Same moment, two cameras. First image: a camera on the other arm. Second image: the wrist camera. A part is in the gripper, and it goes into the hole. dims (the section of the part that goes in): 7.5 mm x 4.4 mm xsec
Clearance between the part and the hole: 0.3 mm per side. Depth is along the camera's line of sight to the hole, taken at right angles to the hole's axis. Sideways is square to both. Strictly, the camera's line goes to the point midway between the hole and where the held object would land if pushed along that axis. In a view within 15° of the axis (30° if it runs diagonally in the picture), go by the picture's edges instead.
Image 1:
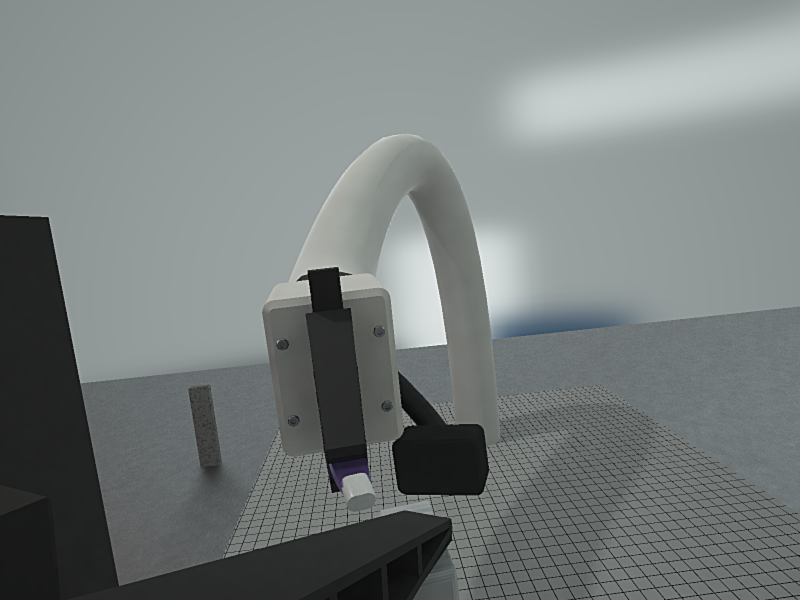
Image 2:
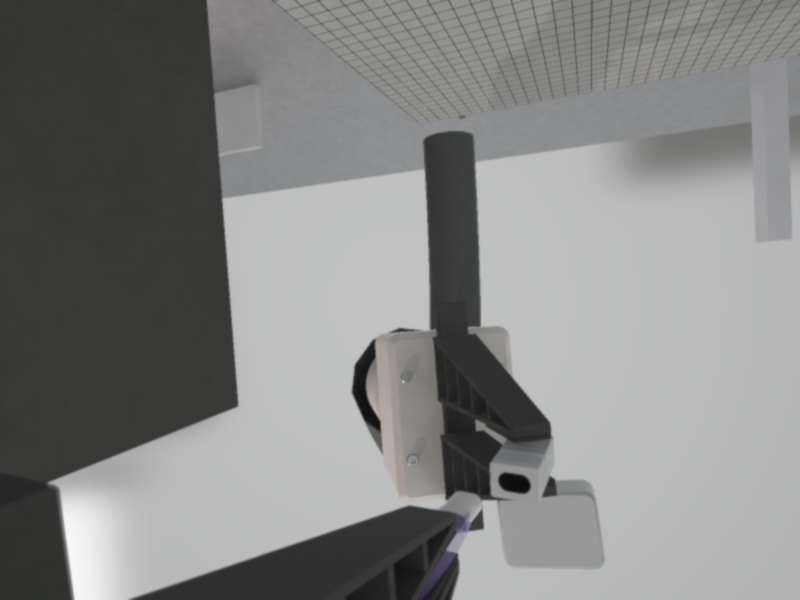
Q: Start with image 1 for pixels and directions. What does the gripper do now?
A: Swing the part's back end 6° to the right, pivoting on its tip. Move the part 9.2 mm to the right and 3.3 mm away from the viewer. Then guide it straight in.
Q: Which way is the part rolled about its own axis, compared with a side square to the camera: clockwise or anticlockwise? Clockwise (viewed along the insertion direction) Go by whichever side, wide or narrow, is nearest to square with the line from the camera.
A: anticlockwise
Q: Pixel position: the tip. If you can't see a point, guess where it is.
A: (361, 502)
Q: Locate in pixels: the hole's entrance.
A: (406, 522)
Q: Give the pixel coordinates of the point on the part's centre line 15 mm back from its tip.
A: (351, 471)
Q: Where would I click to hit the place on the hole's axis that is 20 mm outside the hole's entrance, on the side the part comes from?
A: (393, 477)
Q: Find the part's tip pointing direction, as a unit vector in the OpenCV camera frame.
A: [0.26, 0.18, -0.95]
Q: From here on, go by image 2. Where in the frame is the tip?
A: (467, 500)
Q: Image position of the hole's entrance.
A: (514, 483)
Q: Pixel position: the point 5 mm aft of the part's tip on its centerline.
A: (459, 511)
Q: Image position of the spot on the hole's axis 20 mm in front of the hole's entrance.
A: (492, 525)
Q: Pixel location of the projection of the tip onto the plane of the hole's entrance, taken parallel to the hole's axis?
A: (477, 487)
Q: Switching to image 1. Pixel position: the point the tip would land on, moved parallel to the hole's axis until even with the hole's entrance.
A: (364, 520)
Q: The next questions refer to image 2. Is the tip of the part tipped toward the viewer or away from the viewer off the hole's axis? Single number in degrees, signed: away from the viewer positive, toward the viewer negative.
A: -4
